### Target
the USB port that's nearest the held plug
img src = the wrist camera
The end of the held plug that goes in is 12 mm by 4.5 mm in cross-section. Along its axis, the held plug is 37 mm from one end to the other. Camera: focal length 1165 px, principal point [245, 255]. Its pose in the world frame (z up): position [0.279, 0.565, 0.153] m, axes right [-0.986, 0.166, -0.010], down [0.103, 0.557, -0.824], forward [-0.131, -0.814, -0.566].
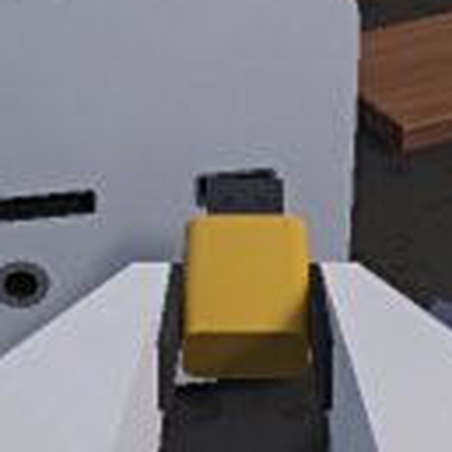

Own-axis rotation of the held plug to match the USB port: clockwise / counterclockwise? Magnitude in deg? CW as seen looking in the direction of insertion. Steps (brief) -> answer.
Across its tip, its midline runs from [207, 189] to [282, 189]
Matched to the USB port, that would run from [207, 189] to [282, 189]
So it's rolled about 0°
=> 0 degrees

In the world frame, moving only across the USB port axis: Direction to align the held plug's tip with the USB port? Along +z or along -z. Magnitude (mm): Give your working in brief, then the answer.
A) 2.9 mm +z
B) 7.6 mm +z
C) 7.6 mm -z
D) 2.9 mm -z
Move right ≈ -1.5 mm, along [-0.97, 0.00, 0.25]
Move to the far side ≈ 7.5 mm, along [-0.25, 0.00, -0.97]
z: -1.5 × 0.25 + 7.5 × -0.97 = -7.6 mm
=> C

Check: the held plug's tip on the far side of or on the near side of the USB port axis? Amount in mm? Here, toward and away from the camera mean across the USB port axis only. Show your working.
Tip at [245, 189], USB port at [235, 188]
Gap along the axis ≈ 13.2 mm
Pushed straight in, it lands at [232, 149]
Its miss has a component of 37.6 px to the near side
Scale that way ≈ 4.99 px/mm
Offset = 37.6 / 4.99 = 7.5 mm
=> 7.5 mm to the near side

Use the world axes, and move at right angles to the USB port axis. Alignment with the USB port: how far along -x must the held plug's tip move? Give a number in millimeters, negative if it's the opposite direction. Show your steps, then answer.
Move right ≈ -1.5 mm, along [-0.97, 0.00, 0.25]
Move to the far side ≈ 7.5 mm, along [-0.25, 0.00, -0.97]
x: -1.5 × -0.97 + 7.5 × -0.25 = -0.4 mm
=> 0.4

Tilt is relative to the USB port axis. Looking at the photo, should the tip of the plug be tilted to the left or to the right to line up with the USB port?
To the left.

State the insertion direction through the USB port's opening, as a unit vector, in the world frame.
[0.00, -1.00, 0.00]

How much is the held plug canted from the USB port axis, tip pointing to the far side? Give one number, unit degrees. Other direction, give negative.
-5

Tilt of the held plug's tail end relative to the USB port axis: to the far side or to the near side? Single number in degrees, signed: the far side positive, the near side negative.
5
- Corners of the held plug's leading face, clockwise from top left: [207, 178], [282, 178], [282, 200], [208, 200]
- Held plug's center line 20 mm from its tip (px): [245, 273]
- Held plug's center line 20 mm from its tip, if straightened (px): [267, 258]
